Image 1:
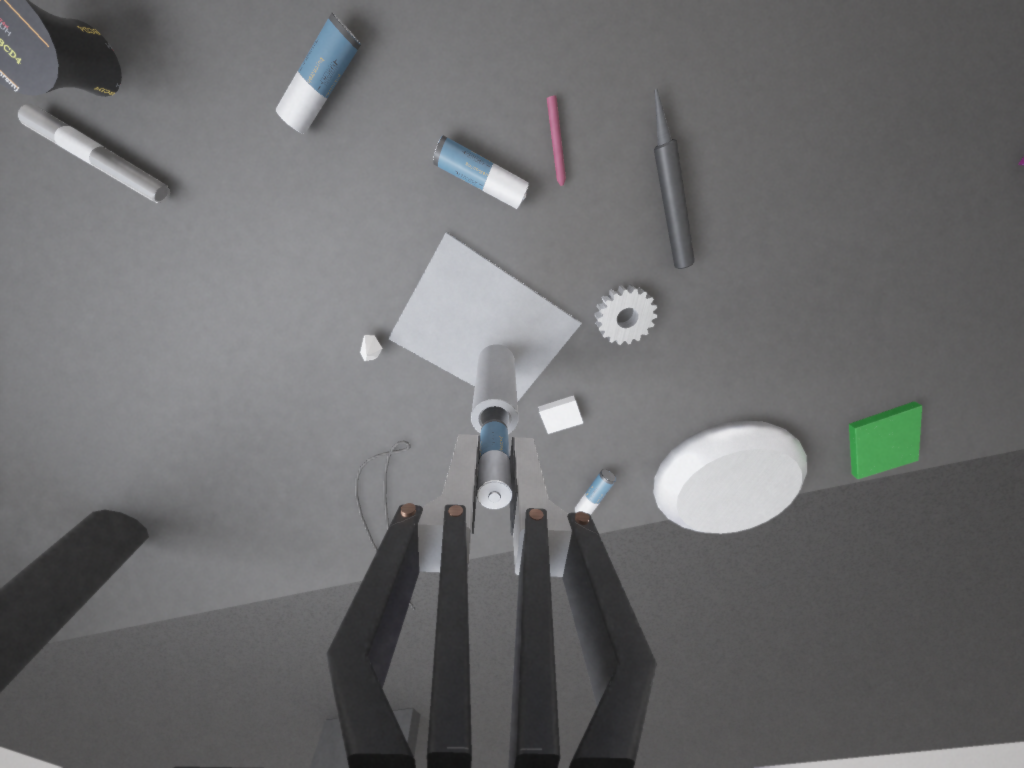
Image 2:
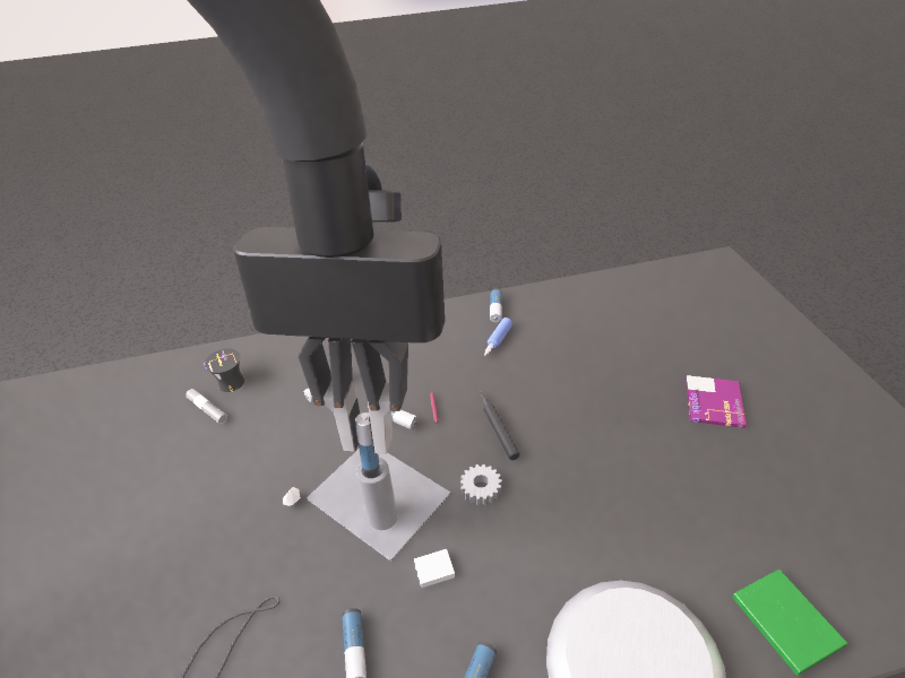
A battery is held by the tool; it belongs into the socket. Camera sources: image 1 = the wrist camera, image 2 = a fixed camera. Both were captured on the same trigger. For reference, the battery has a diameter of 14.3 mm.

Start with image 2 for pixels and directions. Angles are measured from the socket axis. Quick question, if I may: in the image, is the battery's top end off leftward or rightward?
It is off 4° rightward.
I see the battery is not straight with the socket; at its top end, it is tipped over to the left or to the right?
It is tipped to the right.
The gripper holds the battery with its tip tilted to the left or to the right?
The tip is tilted to the left.
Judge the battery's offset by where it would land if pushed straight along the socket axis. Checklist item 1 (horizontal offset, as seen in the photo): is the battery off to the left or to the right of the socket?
Left
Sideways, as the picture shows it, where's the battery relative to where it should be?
Too far left
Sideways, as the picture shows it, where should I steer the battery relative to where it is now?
Further right
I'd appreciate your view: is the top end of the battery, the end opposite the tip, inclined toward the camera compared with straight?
No
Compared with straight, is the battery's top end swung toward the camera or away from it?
The top end is swung away from the camera.
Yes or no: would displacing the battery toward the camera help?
No
